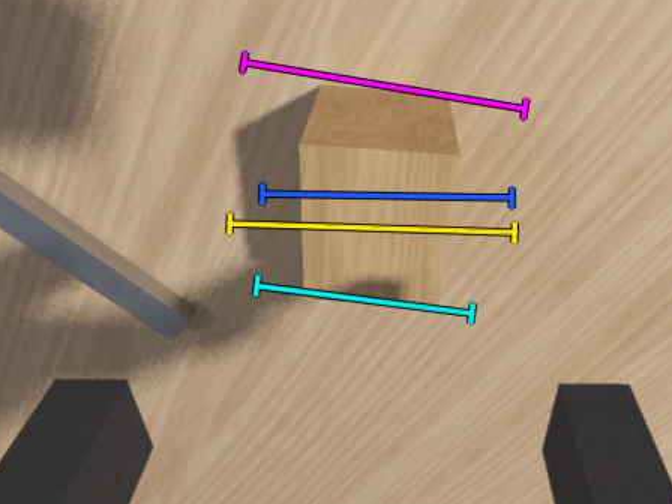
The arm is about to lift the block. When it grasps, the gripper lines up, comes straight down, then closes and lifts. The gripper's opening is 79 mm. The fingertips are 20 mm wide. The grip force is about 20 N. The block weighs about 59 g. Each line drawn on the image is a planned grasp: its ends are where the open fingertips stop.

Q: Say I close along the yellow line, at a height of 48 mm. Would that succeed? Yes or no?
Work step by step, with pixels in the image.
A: Open fingertips: [229, 223] and [514, 232]
Way in: clear.
Between the pads: nothing. They close 2 mm short of it.
Answer: No
